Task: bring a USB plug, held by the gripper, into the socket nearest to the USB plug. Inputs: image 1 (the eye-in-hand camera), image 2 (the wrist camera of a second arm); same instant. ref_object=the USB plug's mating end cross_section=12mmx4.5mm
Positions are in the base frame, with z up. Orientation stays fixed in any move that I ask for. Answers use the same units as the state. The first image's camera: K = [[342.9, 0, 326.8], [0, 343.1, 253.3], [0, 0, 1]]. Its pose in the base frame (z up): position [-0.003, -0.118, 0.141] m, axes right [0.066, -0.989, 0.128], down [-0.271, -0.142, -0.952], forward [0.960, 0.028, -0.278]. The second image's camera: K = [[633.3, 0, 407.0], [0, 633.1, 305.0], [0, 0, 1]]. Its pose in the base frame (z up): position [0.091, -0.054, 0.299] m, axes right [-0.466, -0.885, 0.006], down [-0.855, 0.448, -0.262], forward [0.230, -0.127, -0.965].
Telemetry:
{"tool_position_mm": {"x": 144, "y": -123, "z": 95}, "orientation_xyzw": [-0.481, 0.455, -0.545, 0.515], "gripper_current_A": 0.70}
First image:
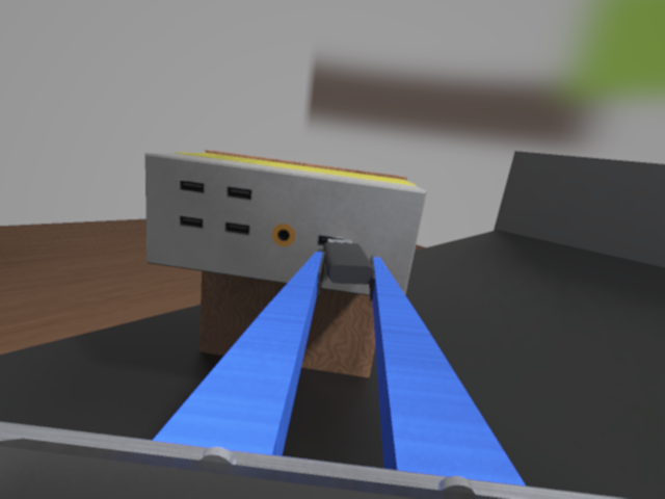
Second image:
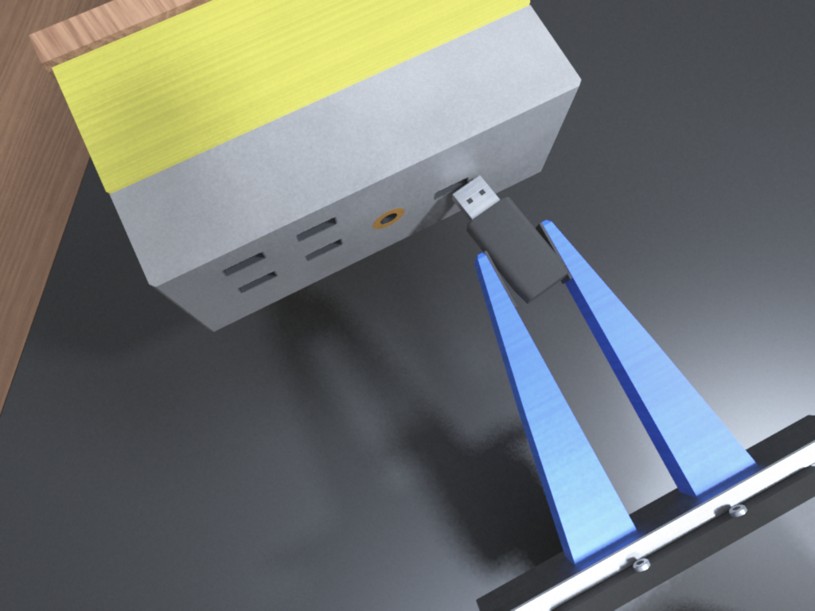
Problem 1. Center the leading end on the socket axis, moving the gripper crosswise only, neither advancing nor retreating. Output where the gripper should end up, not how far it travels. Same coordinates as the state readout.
{"x": 144, "y": -118, "z": 95}
